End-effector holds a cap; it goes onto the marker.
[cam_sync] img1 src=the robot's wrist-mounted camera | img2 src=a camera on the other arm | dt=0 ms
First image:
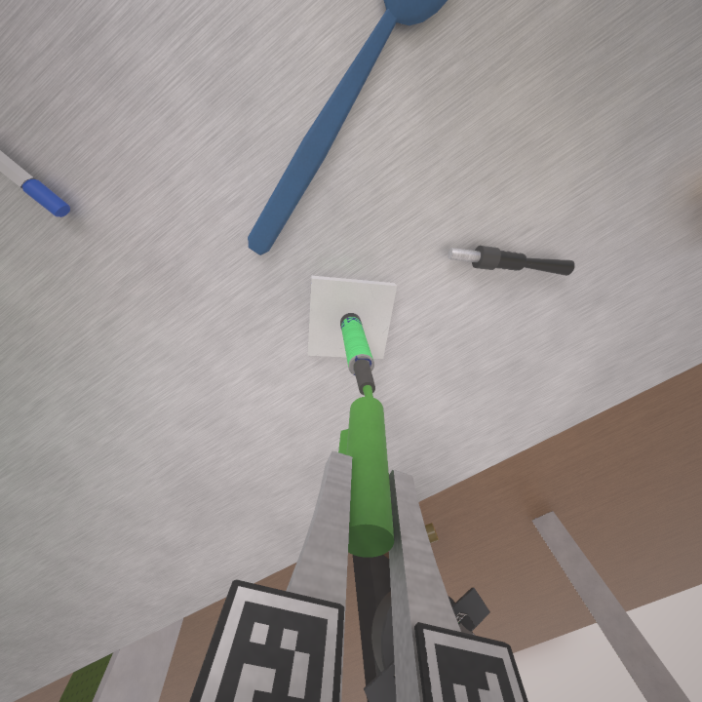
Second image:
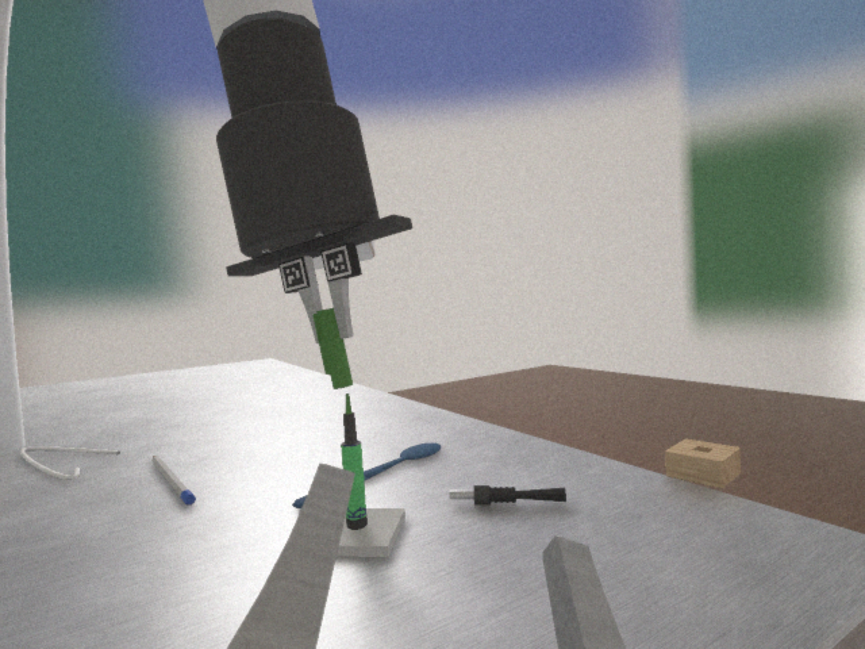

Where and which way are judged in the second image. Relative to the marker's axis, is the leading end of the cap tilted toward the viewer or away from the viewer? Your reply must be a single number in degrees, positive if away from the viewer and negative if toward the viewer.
-4
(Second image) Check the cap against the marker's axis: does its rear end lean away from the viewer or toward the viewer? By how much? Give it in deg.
Away, 4°
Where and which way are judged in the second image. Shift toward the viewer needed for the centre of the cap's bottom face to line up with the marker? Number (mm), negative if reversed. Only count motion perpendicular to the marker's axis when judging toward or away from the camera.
+2.5
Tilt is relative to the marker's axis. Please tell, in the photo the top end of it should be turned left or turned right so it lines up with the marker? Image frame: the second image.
right
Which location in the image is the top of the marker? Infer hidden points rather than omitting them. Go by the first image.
(371, 407)
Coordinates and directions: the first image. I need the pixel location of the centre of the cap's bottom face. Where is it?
(366, 409)
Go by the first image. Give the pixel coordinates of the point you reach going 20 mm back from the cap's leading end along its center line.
(366, 455)
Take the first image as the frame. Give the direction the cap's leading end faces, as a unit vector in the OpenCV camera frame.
[0.03, -0.46, 0.89]
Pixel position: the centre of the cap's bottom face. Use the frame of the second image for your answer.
(343, 387)
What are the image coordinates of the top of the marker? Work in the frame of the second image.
(347, 393)
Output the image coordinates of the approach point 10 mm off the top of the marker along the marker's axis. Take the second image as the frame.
(346, 375)
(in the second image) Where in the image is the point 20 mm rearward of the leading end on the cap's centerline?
(335, 351)
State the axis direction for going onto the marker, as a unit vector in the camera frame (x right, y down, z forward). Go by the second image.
[0.06, 1.00, 0.06]
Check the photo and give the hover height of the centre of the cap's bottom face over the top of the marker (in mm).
3.5 mm
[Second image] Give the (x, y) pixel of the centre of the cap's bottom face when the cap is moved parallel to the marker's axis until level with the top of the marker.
(343, 393)
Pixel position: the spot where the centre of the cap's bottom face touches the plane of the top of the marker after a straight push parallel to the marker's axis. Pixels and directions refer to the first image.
(365, 403)
